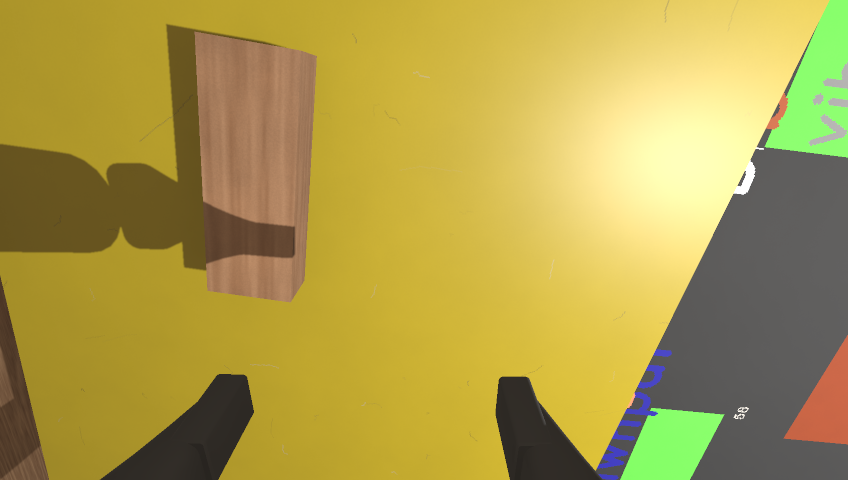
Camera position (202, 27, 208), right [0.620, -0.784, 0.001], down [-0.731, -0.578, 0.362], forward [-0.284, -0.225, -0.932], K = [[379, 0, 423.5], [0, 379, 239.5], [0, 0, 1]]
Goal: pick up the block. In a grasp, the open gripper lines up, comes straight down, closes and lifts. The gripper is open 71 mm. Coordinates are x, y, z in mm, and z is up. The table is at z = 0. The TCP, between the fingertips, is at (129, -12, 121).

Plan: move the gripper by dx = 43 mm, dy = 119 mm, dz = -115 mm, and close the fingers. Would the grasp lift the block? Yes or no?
No

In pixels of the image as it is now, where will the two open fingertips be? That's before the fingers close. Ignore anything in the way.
(175, 33) and (326, 34)

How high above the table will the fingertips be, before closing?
7 mm
